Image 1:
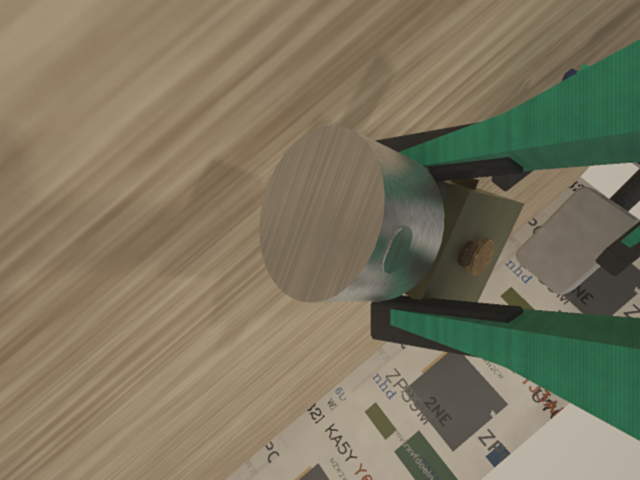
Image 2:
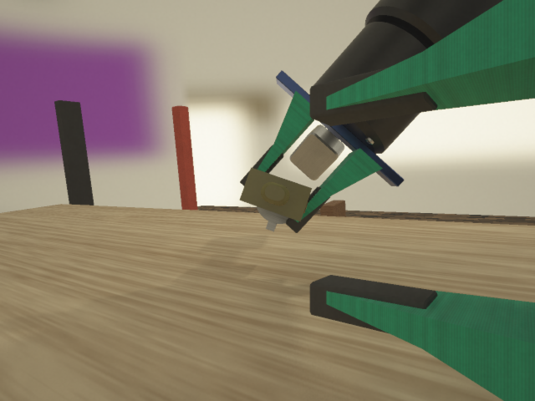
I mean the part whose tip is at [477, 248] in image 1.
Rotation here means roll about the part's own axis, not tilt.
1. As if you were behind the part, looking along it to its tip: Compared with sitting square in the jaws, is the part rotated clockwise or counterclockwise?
Clockwise

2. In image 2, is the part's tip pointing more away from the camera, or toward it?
Toward

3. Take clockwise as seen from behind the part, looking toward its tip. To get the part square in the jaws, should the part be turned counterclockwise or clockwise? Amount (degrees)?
Counterclockwise, 22.7 degrees

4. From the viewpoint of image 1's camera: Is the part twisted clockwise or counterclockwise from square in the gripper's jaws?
Clockwise

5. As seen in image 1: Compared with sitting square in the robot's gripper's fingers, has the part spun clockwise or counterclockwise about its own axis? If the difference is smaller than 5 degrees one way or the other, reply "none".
Clockwise

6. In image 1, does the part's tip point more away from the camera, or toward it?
Away
